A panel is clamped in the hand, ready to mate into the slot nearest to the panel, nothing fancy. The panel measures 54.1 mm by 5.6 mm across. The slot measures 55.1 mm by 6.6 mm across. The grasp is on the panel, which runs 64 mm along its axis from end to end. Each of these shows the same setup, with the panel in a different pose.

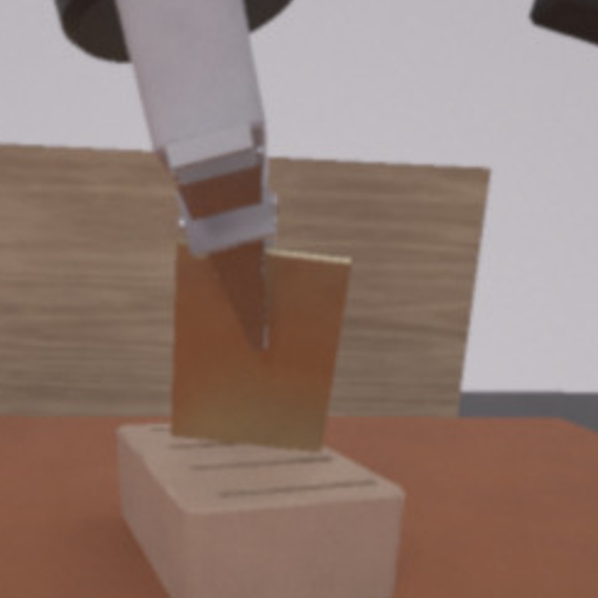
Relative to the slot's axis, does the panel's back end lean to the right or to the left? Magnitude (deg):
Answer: 4° right
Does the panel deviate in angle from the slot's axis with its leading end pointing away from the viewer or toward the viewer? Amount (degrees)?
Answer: 11° away
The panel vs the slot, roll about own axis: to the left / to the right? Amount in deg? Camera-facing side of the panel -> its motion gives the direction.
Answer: 22° left
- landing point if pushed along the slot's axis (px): (246, 462)

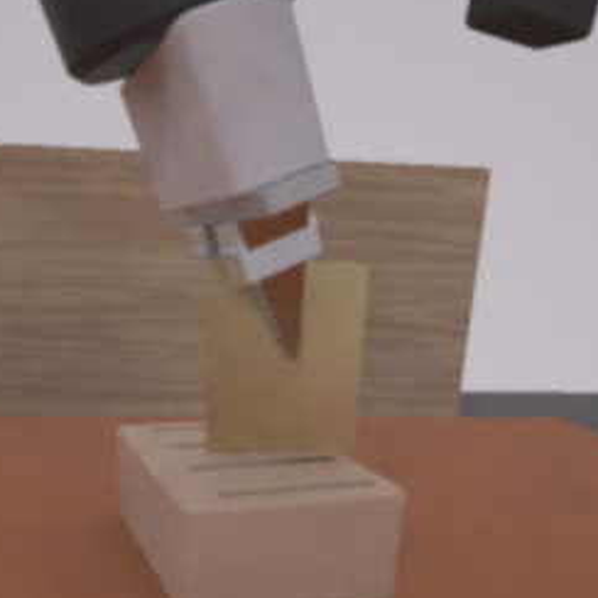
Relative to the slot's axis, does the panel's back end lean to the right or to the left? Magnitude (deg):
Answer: 0°
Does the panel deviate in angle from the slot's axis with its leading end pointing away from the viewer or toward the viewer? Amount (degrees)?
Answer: 0°
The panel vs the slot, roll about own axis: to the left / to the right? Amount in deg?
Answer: 15° left
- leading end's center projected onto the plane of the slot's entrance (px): (279, 461)
